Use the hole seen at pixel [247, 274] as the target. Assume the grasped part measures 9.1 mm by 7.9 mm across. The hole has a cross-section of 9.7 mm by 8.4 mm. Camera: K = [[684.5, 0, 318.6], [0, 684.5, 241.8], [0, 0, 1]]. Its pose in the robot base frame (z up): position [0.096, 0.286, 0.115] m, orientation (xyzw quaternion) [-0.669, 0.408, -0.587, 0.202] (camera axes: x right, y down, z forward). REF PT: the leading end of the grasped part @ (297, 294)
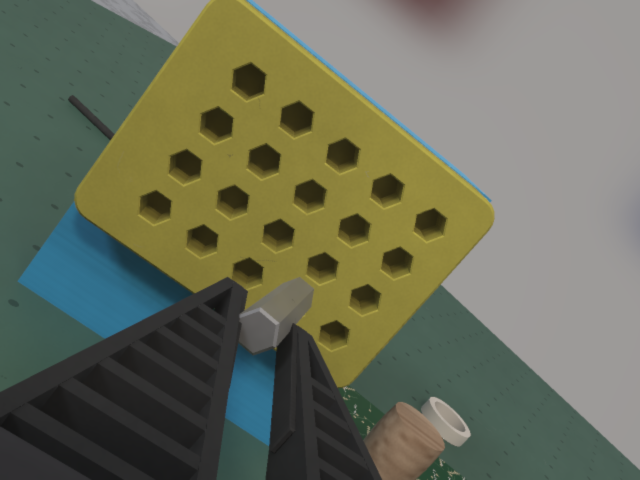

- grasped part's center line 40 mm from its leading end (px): (262, 325)
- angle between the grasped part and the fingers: 18°
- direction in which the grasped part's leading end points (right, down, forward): [0.13, -0.07, 0.99]
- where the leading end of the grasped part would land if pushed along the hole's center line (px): (298, 260)
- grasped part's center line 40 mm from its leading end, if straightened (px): (295, 373)
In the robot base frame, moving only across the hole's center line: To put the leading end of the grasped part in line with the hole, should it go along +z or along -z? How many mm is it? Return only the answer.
-z, 12.2 mm
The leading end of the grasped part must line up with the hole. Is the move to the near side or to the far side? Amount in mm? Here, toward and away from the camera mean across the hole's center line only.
far side, 6.0 mm
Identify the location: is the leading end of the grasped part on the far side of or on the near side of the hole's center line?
near side
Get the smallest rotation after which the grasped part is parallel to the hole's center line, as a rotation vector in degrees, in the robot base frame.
[0, -5, 15]
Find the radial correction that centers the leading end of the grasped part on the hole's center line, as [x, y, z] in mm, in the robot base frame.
[0.0, 8.8, -12.2]
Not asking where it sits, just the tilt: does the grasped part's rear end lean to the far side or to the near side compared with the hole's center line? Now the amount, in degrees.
near side, 12°
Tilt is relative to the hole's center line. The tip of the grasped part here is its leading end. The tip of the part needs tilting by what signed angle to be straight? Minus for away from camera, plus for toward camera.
+12°
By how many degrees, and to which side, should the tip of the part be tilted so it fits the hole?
11° to the left
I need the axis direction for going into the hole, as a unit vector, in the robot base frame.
[1.00, 0.00, 0.00]
